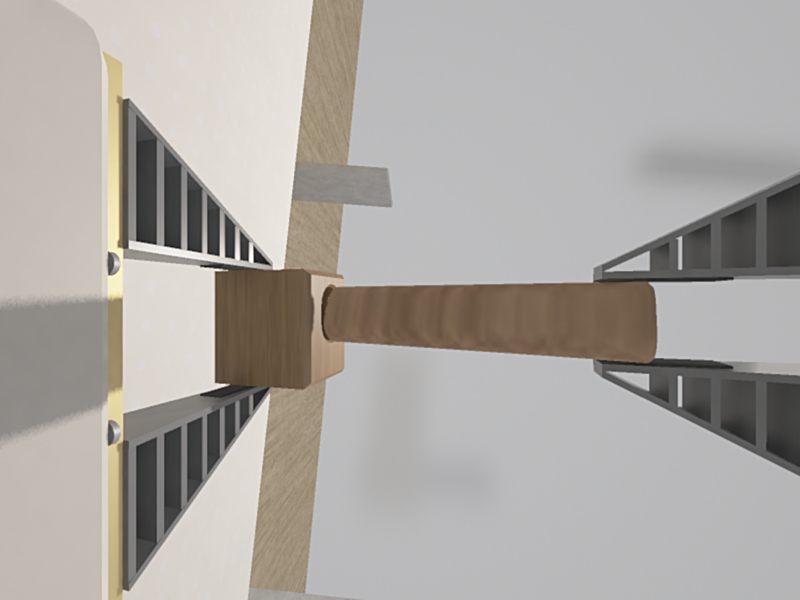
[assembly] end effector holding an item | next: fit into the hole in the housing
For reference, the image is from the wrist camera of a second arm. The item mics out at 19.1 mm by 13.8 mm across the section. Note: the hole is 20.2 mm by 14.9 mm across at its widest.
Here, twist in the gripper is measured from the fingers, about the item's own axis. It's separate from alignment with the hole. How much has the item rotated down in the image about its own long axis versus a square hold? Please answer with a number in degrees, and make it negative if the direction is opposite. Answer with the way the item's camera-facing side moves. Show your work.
Across its tip, its midline runs from (331, 337) to (340, 290)
Square in the fingers, that would run from (336, 338) to (336, 289)
So it's rolled about 16° up in the image
Final answer: -16
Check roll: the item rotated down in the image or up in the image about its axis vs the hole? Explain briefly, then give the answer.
Across its tip, its midline runs from (331, 337) to (340, 290)
Matched to the hole, that would run from (336, 338) to (336, 289)
So it's rolled about 16° up in the image
Final answer: Up
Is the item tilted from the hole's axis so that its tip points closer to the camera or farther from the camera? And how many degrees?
Farther, 12 deg
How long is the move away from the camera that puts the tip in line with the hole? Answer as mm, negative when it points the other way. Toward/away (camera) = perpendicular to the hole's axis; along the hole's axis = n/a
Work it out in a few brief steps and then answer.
Tip at (336, 313), hole at (331, 313)
Gap along the axis ≈ 6.4 mm
Pushed straight in, it lands at (319, 313)
Its miss has a component of 12.4 px closer to the camera
Scale that way ≈ 1.26 px/mm
Offset = 12.4 / 1.26 = 9.8 mm
Final answer: 9.8
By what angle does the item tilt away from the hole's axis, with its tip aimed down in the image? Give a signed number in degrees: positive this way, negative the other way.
-1
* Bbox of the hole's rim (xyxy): [322, 287, 340, 340]
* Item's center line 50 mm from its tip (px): (479, 317)
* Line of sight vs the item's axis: 53 deg
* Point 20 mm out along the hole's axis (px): (382, 314)
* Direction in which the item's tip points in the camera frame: [-0.89, 0.00, 0.46]
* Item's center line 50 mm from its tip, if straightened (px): (484, 315)
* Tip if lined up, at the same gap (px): (347, 313)
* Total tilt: 12 deg
